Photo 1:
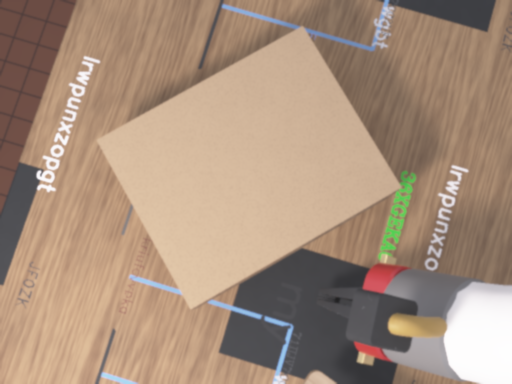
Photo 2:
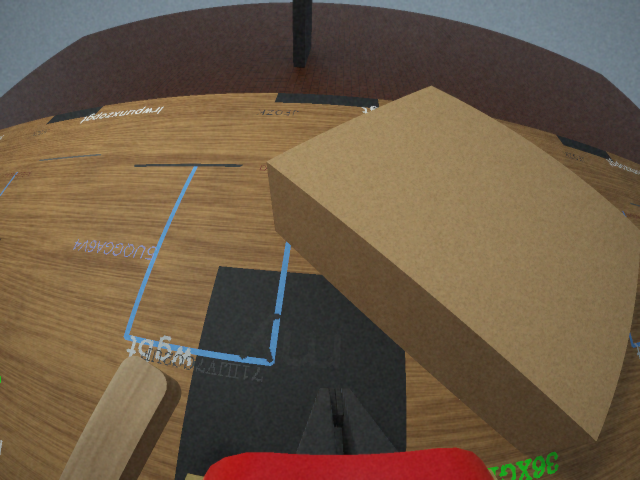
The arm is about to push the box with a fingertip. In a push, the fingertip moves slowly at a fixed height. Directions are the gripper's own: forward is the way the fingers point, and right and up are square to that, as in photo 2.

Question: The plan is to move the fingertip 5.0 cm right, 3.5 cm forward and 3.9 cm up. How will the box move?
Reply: It slides along with almost no turn.

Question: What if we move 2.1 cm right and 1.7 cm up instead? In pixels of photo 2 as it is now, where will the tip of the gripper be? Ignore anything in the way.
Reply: (385, 361)

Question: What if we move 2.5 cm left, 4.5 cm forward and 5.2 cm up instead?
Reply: (288, 260)

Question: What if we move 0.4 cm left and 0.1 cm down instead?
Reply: (325, 395)

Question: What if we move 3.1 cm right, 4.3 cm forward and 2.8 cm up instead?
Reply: (388, 307)
